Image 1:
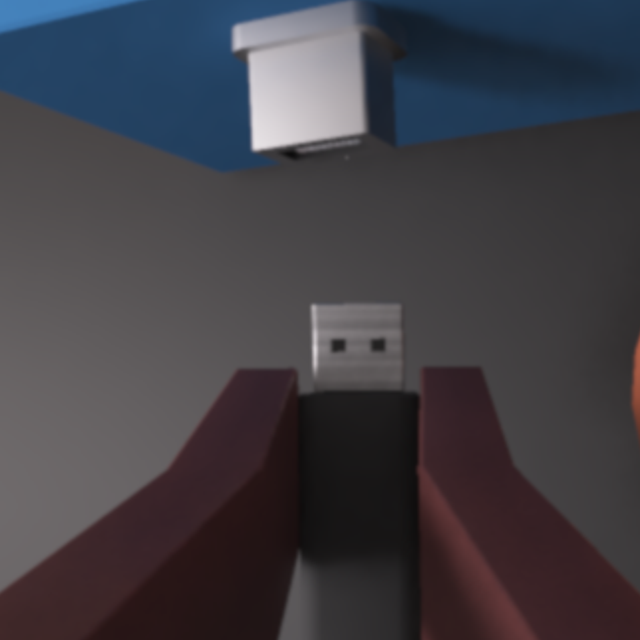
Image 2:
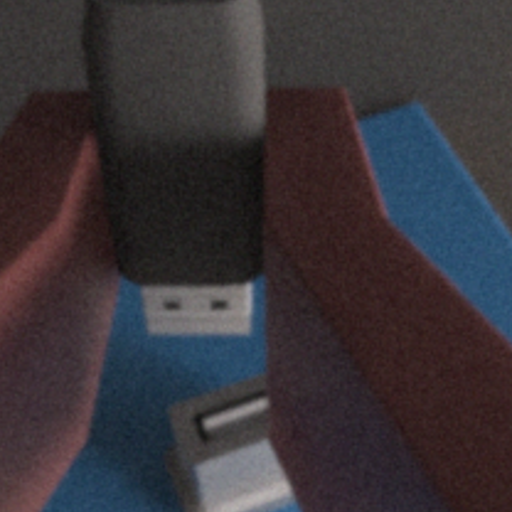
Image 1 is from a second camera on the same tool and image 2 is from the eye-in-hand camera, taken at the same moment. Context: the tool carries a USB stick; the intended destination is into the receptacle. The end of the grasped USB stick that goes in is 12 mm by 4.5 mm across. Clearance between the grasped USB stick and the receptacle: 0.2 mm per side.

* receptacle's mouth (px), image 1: (325, 150)
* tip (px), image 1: (359, 304)
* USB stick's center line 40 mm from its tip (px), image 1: (362, 597)
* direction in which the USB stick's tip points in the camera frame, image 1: [-0.01, -1.00, -0.01]
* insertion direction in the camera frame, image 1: [-0.04, -1.00, 0.00]
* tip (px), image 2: (199, 319)
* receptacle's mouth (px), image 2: (241, 414)
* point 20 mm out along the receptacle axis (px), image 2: (229, 326)
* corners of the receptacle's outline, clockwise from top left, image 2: (190, 415), (278, 384), (292, 412), (203, 445)
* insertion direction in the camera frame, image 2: [0.03, 0.69, 0.72]
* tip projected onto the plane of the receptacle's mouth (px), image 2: (214, 412)
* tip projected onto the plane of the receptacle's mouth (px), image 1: (352, 150)

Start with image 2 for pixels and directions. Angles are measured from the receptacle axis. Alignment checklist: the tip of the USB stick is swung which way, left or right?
left

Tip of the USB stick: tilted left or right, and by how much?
Left by 2.0°

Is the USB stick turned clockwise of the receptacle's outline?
Yes.

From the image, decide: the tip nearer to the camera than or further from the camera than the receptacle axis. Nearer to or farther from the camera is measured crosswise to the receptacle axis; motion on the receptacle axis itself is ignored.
further

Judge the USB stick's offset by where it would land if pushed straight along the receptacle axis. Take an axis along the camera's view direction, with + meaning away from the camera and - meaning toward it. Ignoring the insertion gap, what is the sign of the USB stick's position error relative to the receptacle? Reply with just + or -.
+

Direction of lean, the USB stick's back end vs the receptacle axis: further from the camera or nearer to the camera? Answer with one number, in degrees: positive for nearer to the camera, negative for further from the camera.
-0.5

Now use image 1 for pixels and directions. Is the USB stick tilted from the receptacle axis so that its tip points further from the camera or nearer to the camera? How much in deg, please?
nearer, 0.9°

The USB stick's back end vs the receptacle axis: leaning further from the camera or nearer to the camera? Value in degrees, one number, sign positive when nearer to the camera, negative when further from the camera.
-0.9
